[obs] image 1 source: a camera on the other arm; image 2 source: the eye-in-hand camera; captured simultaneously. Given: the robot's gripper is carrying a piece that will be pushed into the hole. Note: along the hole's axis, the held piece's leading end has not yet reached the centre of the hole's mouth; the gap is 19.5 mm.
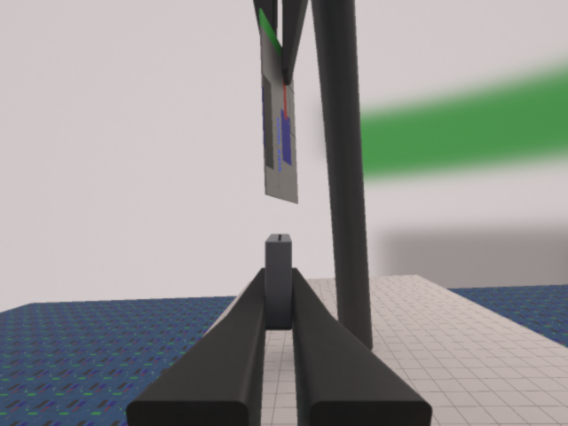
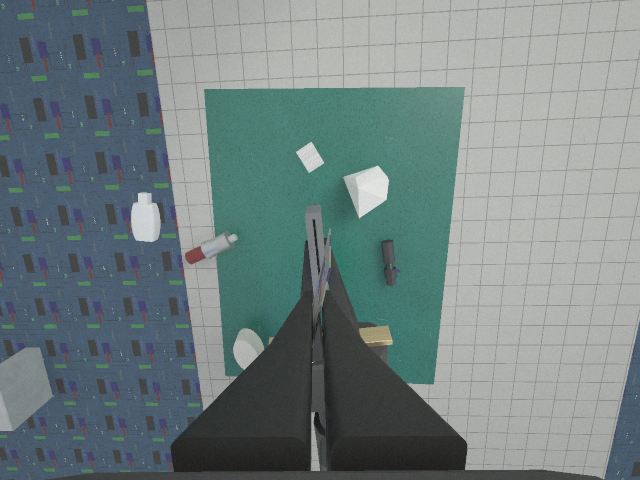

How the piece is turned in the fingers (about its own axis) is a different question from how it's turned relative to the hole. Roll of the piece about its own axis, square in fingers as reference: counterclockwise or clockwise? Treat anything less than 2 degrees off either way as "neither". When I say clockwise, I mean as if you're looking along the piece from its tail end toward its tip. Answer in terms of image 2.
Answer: Clockwise
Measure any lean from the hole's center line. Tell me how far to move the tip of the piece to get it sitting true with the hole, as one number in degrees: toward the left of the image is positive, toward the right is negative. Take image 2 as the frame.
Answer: 2°
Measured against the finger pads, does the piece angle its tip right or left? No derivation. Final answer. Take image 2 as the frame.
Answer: Right
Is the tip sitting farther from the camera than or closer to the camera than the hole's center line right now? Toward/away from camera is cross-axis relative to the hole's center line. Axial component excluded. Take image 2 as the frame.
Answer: Farther
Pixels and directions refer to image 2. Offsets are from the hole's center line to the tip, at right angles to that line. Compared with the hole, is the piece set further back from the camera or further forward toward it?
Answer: Further back
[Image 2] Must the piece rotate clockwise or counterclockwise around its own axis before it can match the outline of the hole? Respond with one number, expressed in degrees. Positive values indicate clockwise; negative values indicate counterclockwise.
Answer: -18
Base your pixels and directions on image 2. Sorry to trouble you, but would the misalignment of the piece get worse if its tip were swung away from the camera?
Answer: Yes
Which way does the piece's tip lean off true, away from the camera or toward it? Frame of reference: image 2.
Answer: Away
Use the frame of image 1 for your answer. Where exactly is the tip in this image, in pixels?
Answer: [284, 200]
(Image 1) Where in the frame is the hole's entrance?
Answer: [279, 237]
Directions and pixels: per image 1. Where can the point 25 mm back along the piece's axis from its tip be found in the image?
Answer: [282, 153]
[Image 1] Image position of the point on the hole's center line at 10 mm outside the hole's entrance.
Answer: [279, 218]
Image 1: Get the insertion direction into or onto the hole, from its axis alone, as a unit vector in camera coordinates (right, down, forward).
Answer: [0.00, 1.00, -0.02]
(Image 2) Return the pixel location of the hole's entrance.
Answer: [317, 256]
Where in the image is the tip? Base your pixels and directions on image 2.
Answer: [321, 267]
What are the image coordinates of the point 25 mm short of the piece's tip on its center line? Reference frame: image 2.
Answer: [320, 279]
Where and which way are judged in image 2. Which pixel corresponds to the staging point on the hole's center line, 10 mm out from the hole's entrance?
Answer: [317, 261]
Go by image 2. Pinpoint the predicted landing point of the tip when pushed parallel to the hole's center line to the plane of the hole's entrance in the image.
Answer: [321, 258]
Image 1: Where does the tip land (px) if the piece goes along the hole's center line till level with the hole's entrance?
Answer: [284, 237]
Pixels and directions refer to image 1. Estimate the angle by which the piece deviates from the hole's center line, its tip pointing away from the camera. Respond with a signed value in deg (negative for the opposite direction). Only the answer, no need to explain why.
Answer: -2
